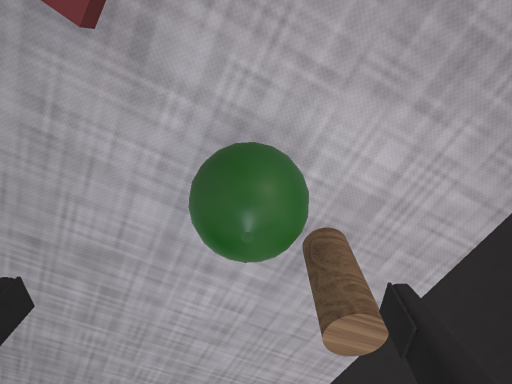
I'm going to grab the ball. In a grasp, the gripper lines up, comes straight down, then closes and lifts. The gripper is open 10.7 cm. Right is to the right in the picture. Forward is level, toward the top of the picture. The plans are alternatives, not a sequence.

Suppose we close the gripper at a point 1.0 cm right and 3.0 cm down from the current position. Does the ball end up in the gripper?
No

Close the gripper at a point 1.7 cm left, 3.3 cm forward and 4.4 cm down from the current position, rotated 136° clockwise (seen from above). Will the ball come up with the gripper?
No

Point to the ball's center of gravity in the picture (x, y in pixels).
[249, 201]

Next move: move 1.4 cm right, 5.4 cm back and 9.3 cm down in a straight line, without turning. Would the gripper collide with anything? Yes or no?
Yes
